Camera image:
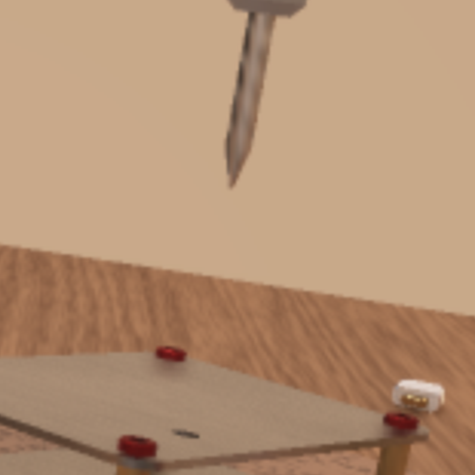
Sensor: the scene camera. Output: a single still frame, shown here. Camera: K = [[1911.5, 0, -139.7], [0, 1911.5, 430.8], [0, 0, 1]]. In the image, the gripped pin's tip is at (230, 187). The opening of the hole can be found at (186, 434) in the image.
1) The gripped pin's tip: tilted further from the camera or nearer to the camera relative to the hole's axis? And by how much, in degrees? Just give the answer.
0°
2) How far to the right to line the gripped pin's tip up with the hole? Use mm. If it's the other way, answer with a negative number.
0.0
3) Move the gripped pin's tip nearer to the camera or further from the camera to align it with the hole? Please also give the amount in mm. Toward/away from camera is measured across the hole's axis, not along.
Can't tell exactly from this view: probably between 4.0 mm nearer and 7.0 mm further. I'd look again from closer, or from another side.
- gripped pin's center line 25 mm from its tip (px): (260, 23)
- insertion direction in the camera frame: [-0.14, 0.96, 0.22]
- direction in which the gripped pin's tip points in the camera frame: [-0.14, 0.96, 0.23]
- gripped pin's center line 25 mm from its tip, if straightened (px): (260, 23)
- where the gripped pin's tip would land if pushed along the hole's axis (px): (186, 434)
